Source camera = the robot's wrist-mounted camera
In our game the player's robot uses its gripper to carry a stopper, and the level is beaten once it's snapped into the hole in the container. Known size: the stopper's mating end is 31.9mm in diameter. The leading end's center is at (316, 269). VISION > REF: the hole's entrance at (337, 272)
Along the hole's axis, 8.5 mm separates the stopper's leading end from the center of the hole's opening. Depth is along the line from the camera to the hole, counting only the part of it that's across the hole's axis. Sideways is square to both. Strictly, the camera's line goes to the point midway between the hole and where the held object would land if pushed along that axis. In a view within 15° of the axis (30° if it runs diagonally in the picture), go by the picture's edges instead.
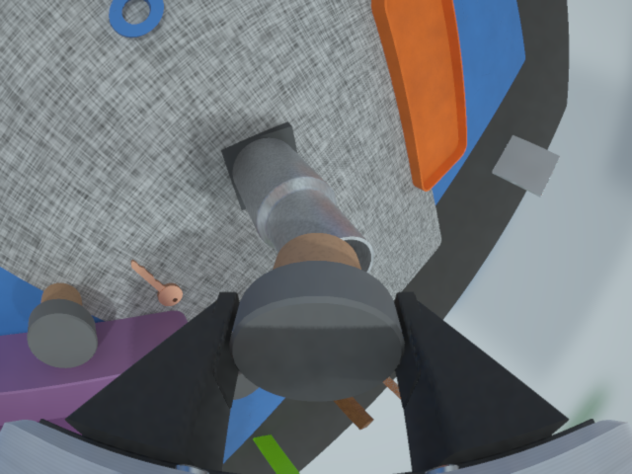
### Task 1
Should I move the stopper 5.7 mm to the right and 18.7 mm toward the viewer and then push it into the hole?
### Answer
Not yet. That move goes the wrong way. Tilt the stopper's rear end 19° to the right and 17° away from the viewer, pivoting on its leading end. Move the stopper 5.7 mm to the right and 18.7 mm away from the viewer. Then push it straight in.
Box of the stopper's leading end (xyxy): [274, 232, 358, 299]
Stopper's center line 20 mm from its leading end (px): (316, 310)
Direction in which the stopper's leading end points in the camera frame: [0.00, -0.54, 0.84]
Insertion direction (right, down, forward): [-0.41, -0.59, 0.70]
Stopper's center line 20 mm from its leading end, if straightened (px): (343, 311)
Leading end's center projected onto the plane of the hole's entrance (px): (307, 254)
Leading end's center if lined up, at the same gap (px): (346, 286)
